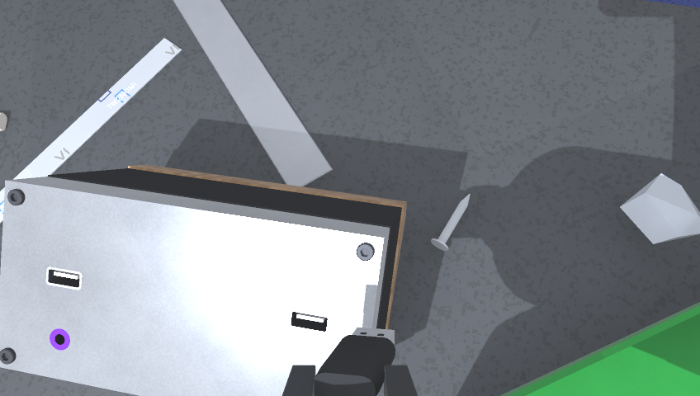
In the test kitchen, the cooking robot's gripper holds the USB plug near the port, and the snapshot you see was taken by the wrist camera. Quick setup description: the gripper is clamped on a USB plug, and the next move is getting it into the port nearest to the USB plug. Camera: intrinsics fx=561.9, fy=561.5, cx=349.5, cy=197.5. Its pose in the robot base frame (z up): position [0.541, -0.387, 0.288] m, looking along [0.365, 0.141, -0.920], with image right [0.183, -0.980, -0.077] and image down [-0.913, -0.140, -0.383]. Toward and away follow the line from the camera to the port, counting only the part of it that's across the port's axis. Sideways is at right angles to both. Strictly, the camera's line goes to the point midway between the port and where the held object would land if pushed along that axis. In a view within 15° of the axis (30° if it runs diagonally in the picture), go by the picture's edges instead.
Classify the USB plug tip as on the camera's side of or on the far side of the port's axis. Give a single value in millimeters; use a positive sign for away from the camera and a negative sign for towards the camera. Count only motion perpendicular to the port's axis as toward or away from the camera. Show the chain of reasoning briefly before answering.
Tip at [375, 335], port at [309, 321]
Gap along the axis ≈ 15.8 mm
Pushed straight in, it lands at [380, 319]
Its miss has a component of 36.4 px towards the camera
Scale that way ≈ 2.8 px/mm
Offset = 36.4 / 2.8 = 13.0 mm
Final answer: -13.0

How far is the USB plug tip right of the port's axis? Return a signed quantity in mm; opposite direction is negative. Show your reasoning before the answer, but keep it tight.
Tip at [375, 335], port at [309, 321]
Gap along the axis ≈ 15.8 mm
Pushed straight in, it lands at [380, 319]
Its miss has a component of 62.5 px right
Scale that way ≈ 2.94 px/mm
Offset = 62.5 / 2.94 = 21.3 mm
Final answer: +21.3

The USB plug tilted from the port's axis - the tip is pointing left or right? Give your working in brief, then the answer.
Tip at [375, 335]
30 mm back along its center line: [353, 372]
If it were straight, that would be at [362, 374]
The difference has a component of 9.2 px left
At about 3.91 px/mm, that's 9.2 / 3.91 = 2.4 mm
Its back end leans asin(2.4 / 30) = 5° that way, so its tip points right
Final answer: right

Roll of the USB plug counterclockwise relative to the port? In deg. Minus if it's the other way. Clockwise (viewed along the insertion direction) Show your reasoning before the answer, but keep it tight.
Across its tip, its midline runs from [356, 333] to [394, 336]
Matched to the port, that would run from [356, 331] to [394, 339]
So it's rolled about 7° counterclockwise
Final answer: +7

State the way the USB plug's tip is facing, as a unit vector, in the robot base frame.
[0.47, -0.08, -0.88]

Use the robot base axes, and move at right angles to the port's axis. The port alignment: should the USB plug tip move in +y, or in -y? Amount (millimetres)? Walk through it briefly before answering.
Move right ≈ -21.2 mm, along [-0.30, -0.94, -0.16]
Move away from the camera ≈ 13.0 mm, along [-0.83, 0.34, -0.45]
y: -21.2 × -0.94 + 13.0 × 0.34 = 24.3 mm
Final answer: +y, 24.3 mm

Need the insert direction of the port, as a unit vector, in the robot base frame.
[0.48, 0.00, -0.88]

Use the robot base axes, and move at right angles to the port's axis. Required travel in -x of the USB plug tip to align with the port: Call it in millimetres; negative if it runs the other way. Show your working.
Move right ≈ -21.2 mm, along [-0.30, -0.94, -0.16]
Move away from the camera ≈ 13.0 mm, along [-0.83, 0.34, -0.45]
x: -21.2 × -0.3 + 13.0 × -0.83 = -4.4 mm
Final answer: +4.4
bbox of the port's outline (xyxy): [290, 311, 327, 331]
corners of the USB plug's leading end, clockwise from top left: [356, 326], [394, 329], [394, 344], [356, 340]
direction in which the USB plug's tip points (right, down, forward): [0.23, -0.08, 0.97]
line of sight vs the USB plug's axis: 22°
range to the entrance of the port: 19.9 cm
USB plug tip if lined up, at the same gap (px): [297, 337]
